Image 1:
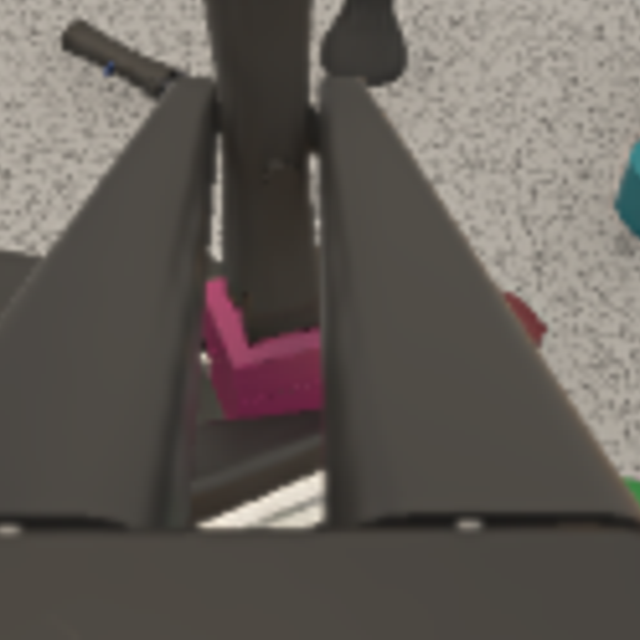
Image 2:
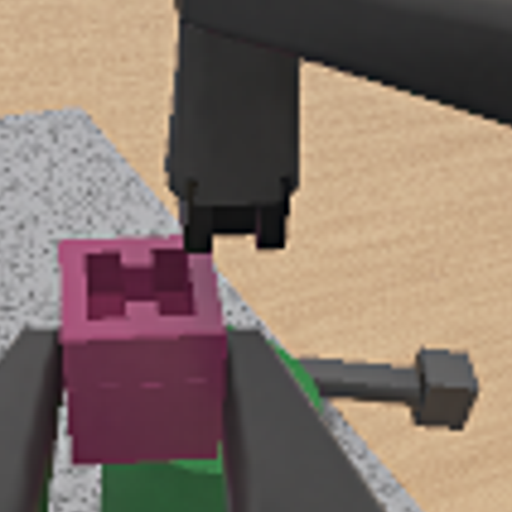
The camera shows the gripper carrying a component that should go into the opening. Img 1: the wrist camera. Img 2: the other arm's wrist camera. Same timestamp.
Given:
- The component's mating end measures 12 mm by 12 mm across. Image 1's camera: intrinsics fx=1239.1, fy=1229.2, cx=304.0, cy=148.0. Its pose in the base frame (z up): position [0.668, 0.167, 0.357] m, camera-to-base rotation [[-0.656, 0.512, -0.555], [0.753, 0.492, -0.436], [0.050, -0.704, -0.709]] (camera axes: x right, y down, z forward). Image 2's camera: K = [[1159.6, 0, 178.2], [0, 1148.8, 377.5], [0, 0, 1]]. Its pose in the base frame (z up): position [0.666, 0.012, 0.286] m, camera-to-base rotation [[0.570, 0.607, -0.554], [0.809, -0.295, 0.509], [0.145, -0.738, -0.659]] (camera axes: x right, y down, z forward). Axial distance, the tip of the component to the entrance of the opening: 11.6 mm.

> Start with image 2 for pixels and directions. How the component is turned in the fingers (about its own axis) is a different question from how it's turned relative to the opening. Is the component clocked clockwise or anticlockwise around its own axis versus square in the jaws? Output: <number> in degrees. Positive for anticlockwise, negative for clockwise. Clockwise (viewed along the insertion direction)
19

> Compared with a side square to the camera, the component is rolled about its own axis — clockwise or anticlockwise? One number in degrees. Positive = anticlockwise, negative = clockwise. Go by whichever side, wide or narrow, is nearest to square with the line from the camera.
9

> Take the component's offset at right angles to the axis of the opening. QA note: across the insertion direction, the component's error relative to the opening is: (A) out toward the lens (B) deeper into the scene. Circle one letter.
A

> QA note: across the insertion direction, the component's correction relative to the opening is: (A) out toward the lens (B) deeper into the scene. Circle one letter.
B

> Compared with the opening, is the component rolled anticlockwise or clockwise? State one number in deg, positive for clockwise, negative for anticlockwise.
0

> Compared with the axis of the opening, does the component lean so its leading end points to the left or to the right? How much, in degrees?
0°
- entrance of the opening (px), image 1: (276, 308)
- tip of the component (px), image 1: (274, 307)
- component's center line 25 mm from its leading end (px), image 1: (267, 181)
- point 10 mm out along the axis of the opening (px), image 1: (274, 263)
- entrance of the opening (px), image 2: (139, 283)
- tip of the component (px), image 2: (228, 222)
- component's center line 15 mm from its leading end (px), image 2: (234, 116)
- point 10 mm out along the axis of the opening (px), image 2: (138, 221)
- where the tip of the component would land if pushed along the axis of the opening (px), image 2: (224, 295)
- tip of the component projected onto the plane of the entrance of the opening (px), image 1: (277, 359)

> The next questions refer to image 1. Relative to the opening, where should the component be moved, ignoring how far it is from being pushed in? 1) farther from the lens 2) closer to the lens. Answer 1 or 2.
1

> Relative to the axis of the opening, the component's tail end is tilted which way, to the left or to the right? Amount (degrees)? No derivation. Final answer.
0°
